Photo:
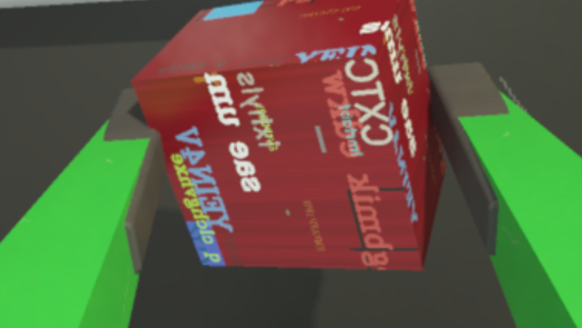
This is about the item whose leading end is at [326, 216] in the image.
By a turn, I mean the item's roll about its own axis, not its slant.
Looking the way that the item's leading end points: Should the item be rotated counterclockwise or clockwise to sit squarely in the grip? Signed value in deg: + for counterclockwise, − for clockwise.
19
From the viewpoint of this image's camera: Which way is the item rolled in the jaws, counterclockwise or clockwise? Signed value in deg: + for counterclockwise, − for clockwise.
-19
